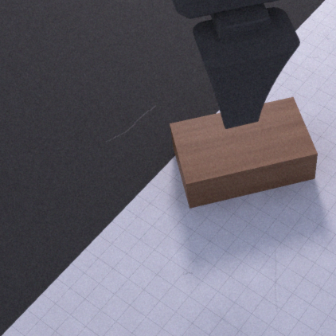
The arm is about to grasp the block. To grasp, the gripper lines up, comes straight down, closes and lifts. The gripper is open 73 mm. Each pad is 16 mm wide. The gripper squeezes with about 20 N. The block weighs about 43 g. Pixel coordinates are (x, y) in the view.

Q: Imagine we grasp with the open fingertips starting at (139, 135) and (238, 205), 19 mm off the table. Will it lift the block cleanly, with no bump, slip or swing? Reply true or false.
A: false
